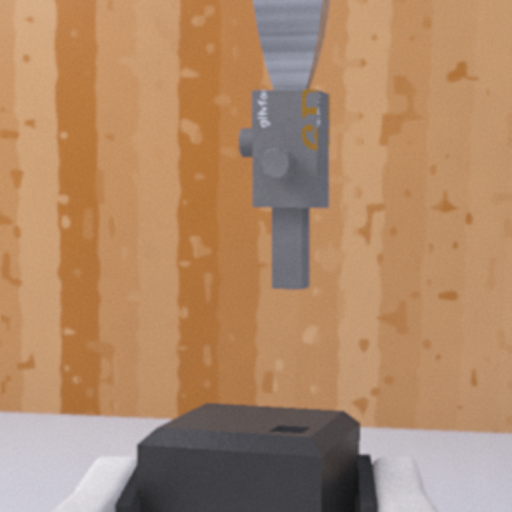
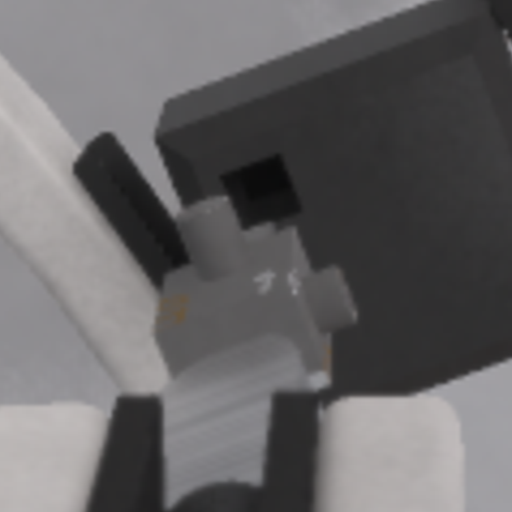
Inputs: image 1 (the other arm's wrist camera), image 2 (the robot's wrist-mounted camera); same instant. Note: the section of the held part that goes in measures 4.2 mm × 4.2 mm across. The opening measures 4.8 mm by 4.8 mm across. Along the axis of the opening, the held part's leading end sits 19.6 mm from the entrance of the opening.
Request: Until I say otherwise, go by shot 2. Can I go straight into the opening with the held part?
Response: Yes. It's lined up and straight, so guide it straight in.
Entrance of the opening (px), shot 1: (290, 429)
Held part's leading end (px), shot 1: (290, 288)
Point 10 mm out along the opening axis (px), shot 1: (290, 358)
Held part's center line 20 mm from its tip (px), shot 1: (291, 138)
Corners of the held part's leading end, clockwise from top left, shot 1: (271, 288), (280, 286), (309, 287), (301, 289)
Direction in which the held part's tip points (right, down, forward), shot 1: [-0.01, 0.99, 0.17]
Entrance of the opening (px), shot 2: (261, 193)
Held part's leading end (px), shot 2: (254, 258)
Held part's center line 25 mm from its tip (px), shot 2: (241, 354)
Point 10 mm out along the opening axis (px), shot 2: (256, 224)
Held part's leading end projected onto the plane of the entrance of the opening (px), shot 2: (264, 195)
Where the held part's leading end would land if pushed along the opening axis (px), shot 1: (289, 429)
